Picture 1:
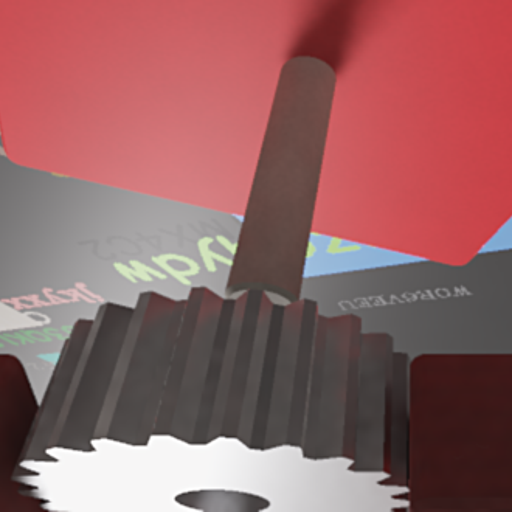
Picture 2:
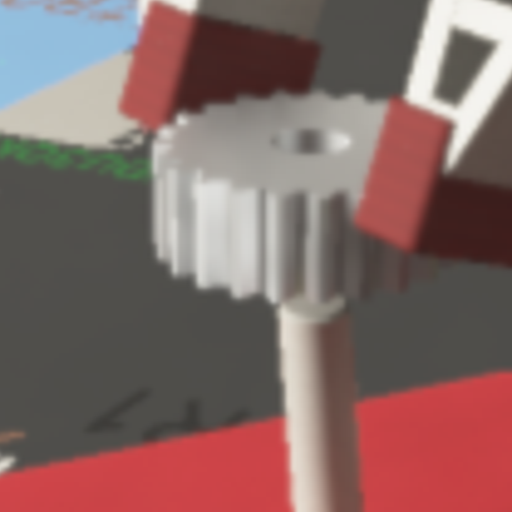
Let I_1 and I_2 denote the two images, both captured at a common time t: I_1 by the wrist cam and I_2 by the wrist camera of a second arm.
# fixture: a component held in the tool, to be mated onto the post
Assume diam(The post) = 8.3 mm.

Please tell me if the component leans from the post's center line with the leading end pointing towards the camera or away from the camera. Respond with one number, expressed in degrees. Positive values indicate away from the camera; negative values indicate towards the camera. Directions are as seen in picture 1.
+4

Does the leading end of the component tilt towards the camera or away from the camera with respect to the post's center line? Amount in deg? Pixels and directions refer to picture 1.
Away, 4°

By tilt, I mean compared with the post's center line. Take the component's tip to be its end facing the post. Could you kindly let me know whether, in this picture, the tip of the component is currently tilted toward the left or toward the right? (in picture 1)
The tip is tilted toward the left.

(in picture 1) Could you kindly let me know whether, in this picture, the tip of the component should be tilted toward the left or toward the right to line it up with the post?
The tip should be tilted toward the right.
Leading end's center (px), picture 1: [246, 373]
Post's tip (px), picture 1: [260, 304]
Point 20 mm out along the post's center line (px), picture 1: [218, 506]
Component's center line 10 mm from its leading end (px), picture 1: [227, 477]
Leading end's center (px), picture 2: [309, 242]
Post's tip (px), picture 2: [314, 304]
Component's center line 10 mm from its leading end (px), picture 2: [310, 159]
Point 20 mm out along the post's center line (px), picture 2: [302, 140]
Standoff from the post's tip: 7.7 mm
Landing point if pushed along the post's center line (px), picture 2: [314, 304]
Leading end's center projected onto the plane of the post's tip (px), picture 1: [260, 304]
